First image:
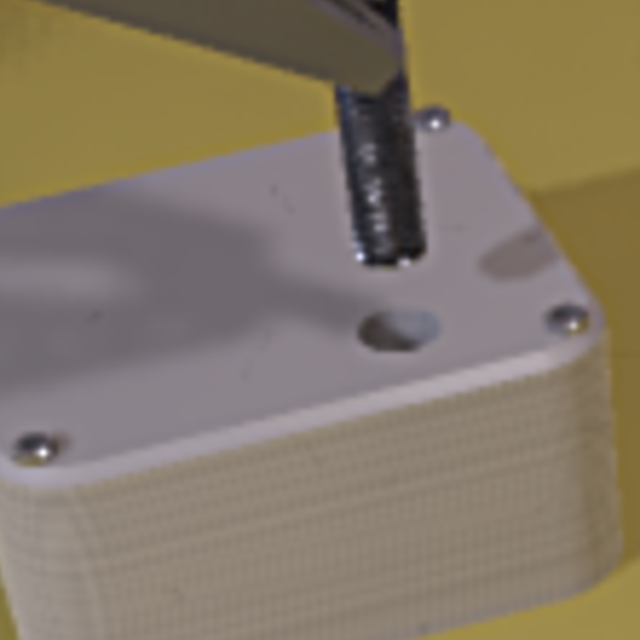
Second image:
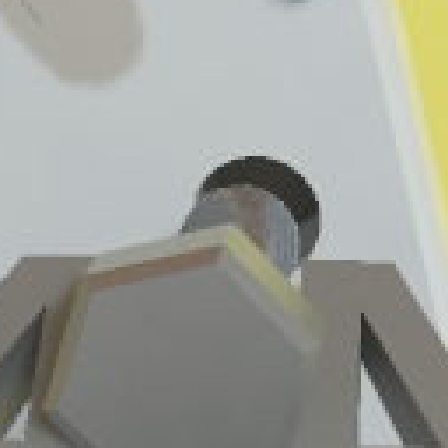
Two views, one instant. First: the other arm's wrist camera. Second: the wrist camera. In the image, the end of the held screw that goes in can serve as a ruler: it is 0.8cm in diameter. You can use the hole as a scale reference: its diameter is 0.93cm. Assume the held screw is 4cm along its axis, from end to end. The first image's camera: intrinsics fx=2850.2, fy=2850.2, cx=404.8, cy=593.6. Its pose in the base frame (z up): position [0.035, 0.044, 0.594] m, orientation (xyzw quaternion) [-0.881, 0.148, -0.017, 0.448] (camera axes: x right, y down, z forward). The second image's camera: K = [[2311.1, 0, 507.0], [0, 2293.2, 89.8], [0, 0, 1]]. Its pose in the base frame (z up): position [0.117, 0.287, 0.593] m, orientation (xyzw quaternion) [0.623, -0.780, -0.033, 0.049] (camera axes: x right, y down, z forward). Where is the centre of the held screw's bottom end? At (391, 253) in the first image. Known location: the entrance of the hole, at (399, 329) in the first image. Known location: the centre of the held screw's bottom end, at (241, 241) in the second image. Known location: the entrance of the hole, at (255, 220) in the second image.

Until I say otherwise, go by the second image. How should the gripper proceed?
It's lined up and straight, so guide it straight in.
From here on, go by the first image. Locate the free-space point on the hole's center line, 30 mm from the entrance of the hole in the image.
(369, 82)
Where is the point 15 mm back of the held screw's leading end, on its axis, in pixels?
(376, 129)
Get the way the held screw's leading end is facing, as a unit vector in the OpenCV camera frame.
[0.10, 0.79, 0.60]
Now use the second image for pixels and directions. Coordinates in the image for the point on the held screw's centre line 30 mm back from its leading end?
(198, 339)
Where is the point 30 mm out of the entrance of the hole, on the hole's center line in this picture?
(217, 306)
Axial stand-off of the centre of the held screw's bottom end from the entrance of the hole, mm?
9.5 mm
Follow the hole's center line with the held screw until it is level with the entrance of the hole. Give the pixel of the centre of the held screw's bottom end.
(251, 218)
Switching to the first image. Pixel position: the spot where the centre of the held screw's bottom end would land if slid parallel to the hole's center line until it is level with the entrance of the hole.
(400, 328)
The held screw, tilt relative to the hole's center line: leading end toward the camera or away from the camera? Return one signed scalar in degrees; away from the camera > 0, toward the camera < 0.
0
